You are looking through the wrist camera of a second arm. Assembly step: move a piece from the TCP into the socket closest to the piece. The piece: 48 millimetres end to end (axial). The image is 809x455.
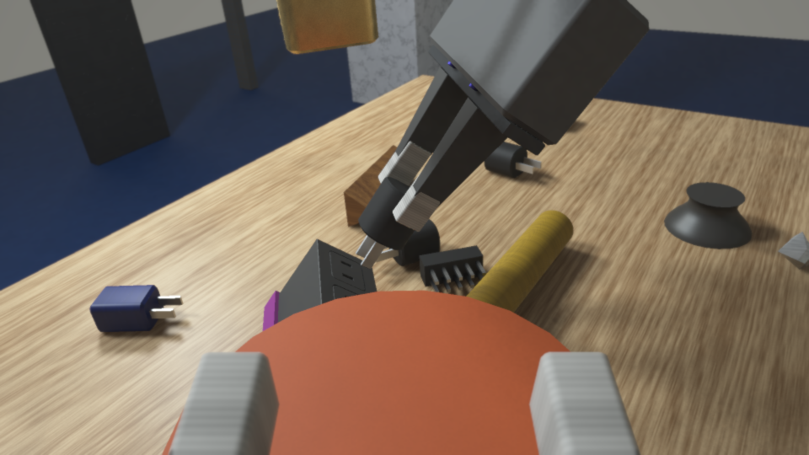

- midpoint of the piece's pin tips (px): (362, 261)
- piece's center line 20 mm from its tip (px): (381, 232)
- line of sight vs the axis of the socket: 63.3°
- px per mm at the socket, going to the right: 1.8
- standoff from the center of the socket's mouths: 9.4 mm
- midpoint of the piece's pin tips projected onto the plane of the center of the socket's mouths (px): (353, 273)
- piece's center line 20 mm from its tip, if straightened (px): (382, 234)
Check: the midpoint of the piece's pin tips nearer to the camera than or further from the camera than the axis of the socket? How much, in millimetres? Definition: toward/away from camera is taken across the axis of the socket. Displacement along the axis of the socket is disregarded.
1.7 mm further
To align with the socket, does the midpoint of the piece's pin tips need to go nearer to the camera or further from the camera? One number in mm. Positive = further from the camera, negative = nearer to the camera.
-1.7
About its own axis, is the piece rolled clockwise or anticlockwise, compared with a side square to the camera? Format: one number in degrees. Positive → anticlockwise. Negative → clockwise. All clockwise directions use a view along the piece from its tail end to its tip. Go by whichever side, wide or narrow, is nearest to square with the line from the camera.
27.6
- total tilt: 6.7°
